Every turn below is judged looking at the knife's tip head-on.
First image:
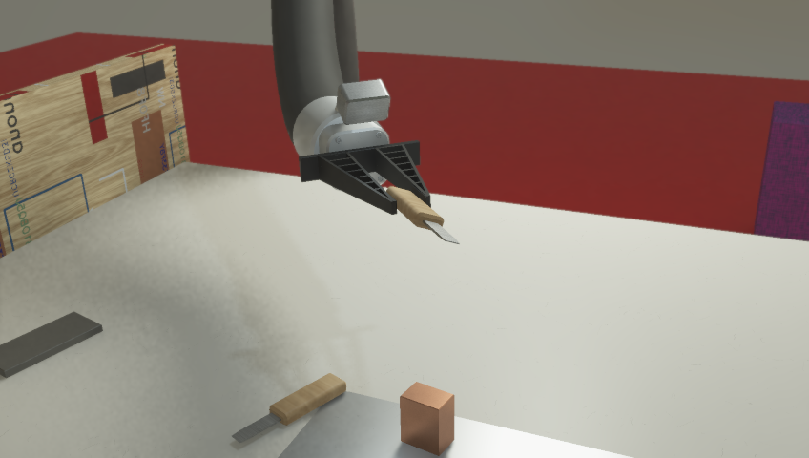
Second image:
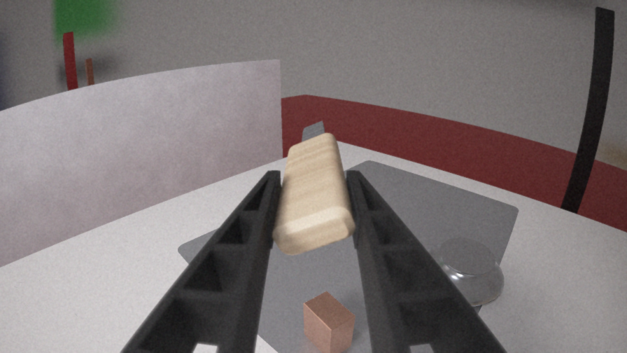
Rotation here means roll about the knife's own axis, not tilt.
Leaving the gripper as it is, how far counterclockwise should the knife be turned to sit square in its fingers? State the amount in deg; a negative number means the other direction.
23
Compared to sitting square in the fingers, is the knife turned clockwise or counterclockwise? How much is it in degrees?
clockwise, 23°
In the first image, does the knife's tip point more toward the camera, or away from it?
toward
